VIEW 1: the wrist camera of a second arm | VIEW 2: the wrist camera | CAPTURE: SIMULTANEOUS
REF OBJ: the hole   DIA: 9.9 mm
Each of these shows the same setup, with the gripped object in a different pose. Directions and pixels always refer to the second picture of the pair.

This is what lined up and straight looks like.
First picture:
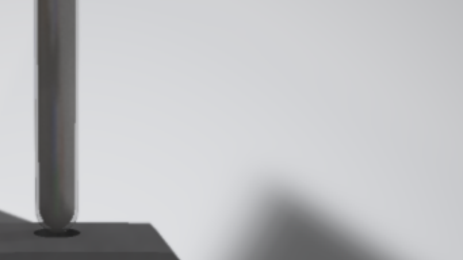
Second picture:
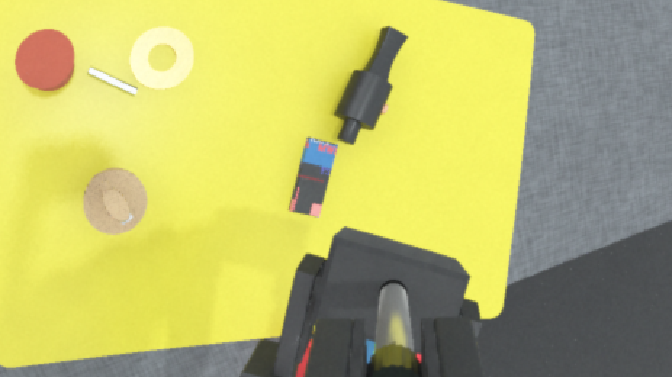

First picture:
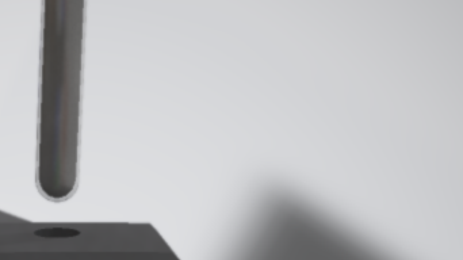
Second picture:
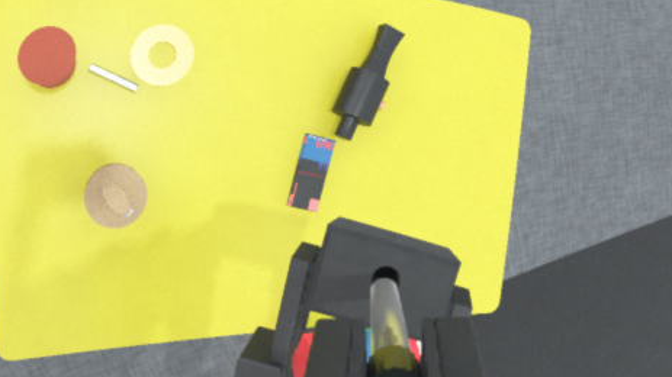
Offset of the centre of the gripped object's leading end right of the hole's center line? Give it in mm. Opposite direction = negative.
-1
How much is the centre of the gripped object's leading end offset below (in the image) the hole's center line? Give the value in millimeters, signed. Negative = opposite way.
2
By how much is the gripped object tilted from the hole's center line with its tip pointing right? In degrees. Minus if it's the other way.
-1.9

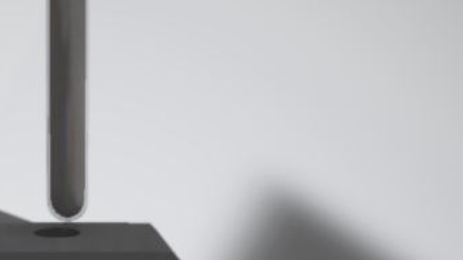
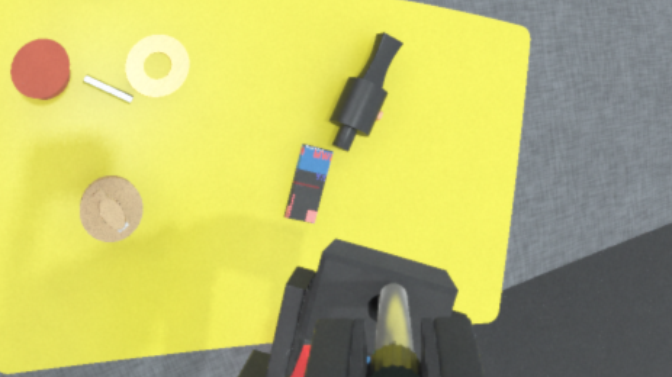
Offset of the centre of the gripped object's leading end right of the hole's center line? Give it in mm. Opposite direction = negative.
4
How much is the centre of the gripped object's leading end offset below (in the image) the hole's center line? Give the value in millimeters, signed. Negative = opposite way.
-5
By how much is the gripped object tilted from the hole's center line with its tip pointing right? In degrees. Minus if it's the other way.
0.0

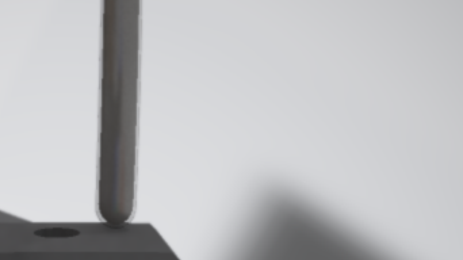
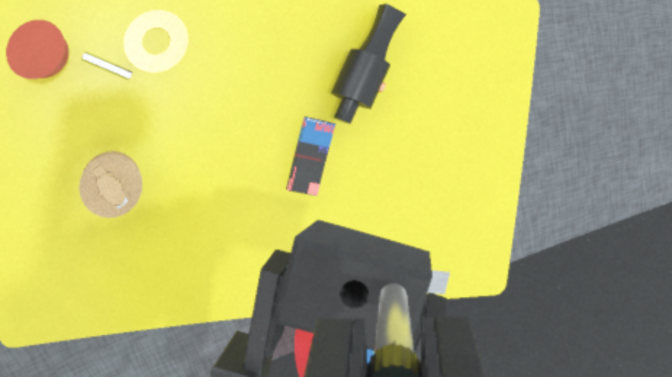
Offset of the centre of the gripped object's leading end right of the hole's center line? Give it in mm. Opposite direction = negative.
13
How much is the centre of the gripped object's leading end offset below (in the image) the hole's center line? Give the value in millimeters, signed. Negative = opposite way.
0
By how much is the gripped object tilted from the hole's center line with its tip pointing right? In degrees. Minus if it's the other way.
-2.3

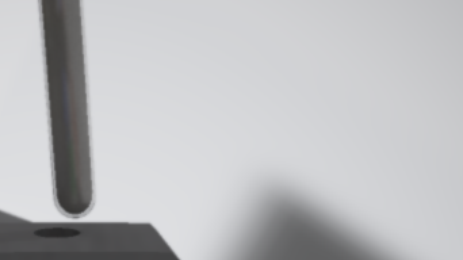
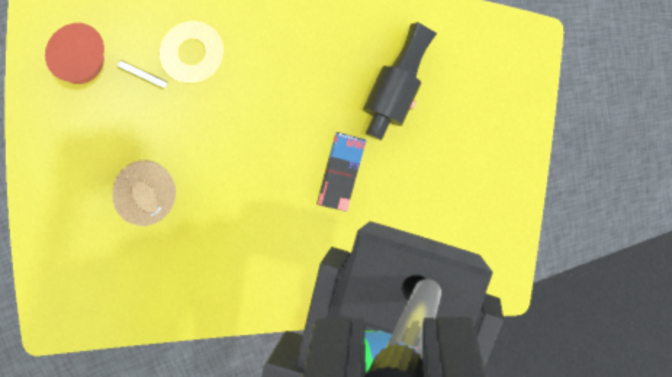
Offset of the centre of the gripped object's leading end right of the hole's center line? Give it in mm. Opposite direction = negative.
4
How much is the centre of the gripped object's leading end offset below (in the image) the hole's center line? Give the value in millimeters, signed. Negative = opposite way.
0
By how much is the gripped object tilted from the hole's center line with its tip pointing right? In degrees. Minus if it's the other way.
4.4
